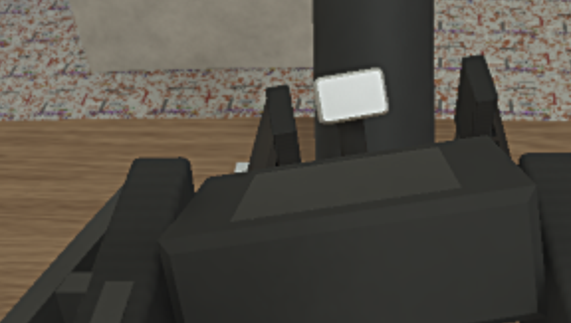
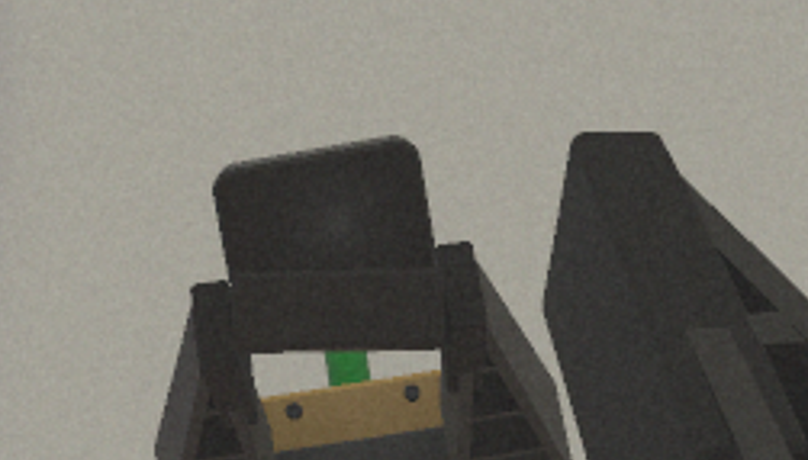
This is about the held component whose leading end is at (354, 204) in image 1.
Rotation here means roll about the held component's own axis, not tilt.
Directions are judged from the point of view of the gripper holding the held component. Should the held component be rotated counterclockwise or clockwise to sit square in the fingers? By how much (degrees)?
Clockwise, 8°
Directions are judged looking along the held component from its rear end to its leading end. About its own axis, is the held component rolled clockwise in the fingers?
No
